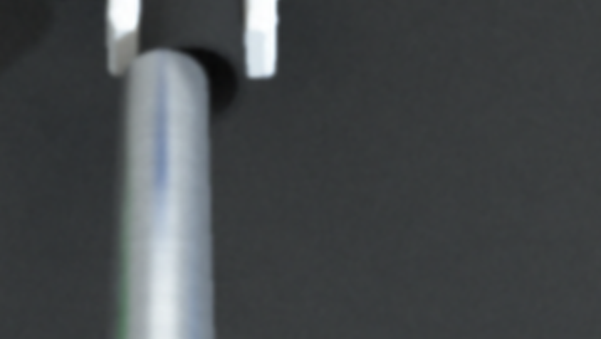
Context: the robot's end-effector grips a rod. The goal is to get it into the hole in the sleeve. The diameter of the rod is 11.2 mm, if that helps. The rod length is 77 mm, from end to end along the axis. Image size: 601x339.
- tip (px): [163, 86]
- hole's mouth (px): [192, 84]
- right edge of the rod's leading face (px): [206, 86]
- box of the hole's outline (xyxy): [147, 46, 238, 120]
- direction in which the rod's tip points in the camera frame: [-0.02, -0.61, 0.79]
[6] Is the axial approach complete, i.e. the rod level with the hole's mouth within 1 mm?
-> yes
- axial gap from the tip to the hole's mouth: 0.2 mm
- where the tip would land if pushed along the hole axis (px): [163, 86]
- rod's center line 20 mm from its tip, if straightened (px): [162, 186]
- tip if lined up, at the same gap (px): [192, 85]
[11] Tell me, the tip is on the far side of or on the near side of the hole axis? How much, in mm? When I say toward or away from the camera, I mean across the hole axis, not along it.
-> 0.3 mm to the far side
